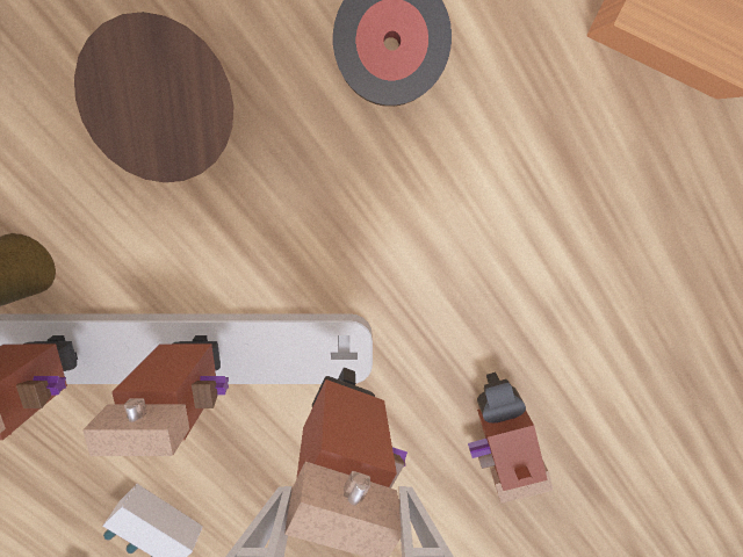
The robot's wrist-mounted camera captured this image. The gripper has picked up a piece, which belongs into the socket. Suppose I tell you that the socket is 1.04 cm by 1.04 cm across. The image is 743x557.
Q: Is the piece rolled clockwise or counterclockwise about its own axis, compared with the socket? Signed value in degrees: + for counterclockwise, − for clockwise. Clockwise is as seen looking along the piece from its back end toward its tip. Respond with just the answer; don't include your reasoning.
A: -25
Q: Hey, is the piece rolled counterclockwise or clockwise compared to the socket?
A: clockwise
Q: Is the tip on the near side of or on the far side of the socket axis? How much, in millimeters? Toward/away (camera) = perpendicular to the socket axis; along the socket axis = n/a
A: near side, 0.8 mm
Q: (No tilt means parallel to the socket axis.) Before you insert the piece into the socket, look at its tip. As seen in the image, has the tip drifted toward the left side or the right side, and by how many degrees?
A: The left side, 4 degrees
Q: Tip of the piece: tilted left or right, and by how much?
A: Left by 4°
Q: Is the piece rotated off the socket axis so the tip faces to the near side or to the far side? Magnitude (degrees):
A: far side, 2 degrees
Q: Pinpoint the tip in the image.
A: [343, 379]
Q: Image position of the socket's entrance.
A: [343, 347]
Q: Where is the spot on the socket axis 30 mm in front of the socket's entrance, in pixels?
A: [338, 394]
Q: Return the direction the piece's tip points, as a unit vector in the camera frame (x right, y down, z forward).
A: [-0.07, -0.31, 0.95]
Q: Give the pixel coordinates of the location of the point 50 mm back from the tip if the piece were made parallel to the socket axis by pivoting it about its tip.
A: [328, 508]
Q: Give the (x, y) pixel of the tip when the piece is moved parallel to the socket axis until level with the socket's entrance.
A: [347, 346]
